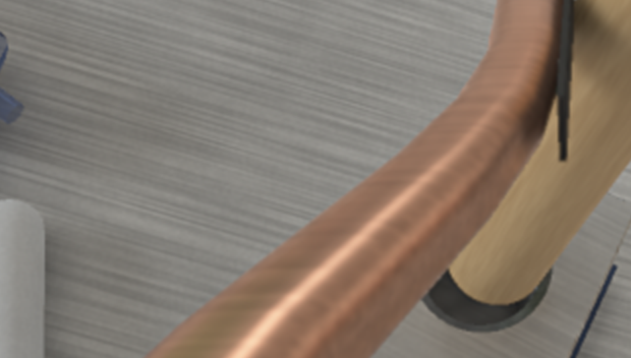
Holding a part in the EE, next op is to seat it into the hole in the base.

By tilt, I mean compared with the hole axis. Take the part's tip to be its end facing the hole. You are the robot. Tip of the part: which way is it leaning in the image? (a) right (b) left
b
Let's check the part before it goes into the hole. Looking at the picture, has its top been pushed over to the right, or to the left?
Right
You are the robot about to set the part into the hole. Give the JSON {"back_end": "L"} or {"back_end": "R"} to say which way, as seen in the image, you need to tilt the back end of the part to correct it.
{"back_end": "L"}
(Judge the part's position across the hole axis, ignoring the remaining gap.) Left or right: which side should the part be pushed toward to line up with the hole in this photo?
left
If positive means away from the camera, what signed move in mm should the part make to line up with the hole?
-1.5 mm
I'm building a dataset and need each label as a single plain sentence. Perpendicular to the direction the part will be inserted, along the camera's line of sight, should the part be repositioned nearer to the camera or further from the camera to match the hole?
It should be repositioned nearer to the camera.
